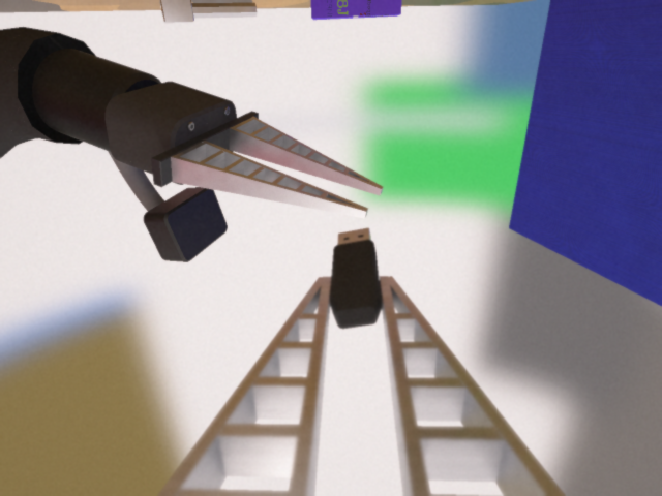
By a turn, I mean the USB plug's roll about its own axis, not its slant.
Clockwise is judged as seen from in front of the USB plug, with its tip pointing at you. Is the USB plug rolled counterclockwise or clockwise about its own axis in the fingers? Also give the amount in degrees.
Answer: clockwise, 11°
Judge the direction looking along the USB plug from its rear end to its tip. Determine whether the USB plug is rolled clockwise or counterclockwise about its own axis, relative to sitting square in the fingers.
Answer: counterclockwise
